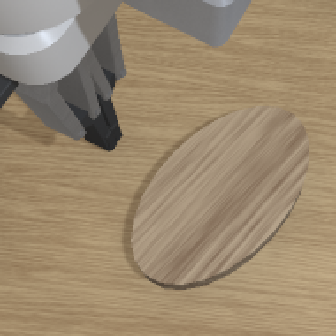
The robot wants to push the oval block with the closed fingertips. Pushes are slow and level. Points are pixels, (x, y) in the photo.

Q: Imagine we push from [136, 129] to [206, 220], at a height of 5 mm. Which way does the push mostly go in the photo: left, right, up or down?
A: down

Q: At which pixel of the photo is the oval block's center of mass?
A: [223, 194]

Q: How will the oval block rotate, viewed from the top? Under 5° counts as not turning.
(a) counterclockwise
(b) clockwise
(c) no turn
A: a
